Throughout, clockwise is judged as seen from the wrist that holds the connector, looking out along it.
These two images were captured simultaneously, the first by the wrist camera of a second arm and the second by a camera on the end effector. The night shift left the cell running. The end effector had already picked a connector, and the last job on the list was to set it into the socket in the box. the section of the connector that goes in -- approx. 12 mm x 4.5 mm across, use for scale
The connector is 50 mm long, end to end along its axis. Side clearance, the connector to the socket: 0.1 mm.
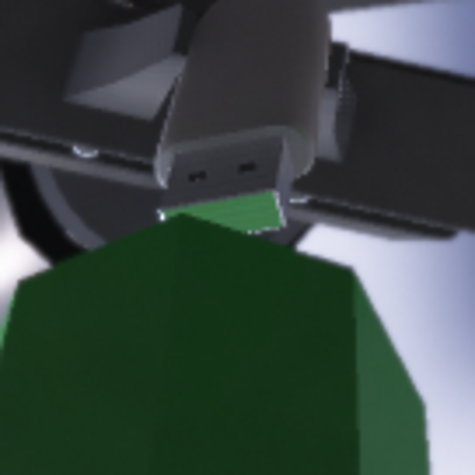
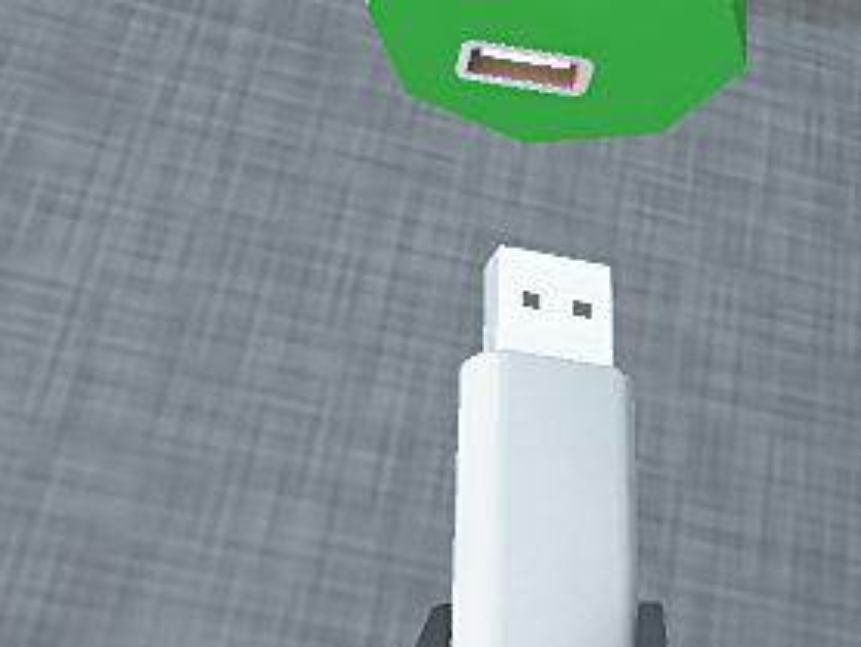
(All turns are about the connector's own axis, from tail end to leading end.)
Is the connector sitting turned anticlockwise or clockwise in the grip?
Clockwise
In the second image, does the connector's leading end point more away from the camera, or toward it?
Away
